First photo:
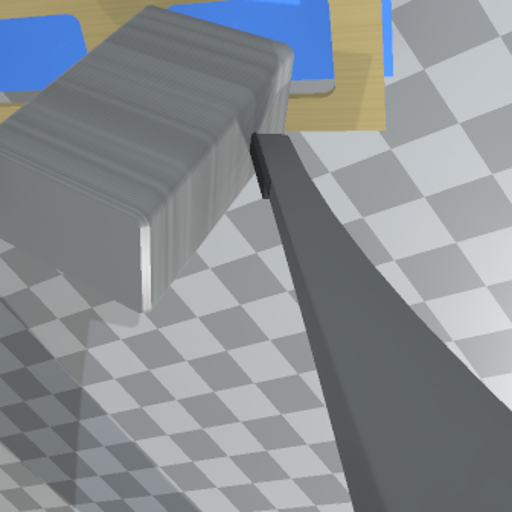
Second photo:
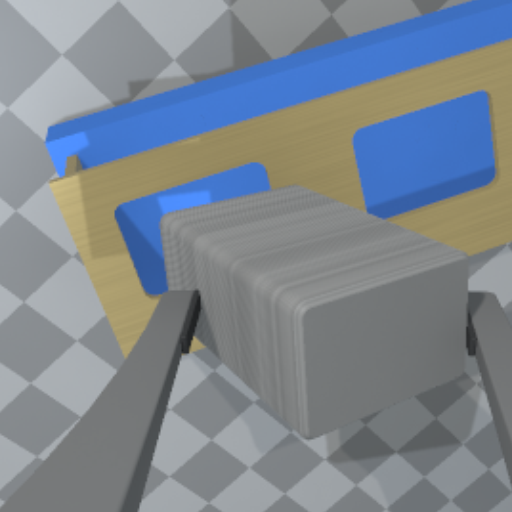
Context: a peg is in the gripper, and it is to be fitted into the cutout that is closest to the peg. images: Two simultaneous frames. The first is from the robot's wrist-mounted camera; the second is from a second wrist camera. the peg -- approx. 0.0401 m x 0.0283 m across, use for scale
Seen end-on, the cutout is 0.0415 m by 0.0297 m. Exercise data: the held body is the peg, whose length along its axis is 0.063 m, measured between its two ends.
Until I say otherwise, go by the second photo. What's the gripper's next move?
Swing the peg's rear end 18° to the left, pivoting on its tip. Turn it 12° anticlockwise, as seen from its rear end. Shift the peg 6.3 mm to the left and 2.2 mm toward the viewer. Then slide it straight in.
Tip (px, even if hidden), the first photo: [214, 69]
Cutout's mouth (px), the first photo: [248, 51]
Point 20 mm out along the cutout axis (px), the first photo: [236, 90]
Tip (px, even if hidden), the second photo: [237, 249]
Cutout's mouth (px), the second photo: [204, 232]
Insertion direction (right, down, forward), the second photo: [-0.26, -0.42, 0.87]
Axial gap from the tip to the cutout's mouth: 12.4 mm
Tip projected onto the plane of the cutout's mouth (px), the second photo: [229, 231]
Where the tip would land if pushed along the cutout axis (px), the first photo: [223, 46]
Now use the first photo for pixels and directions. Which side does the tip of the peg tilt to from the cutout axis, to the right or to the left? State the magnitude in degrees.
16° right
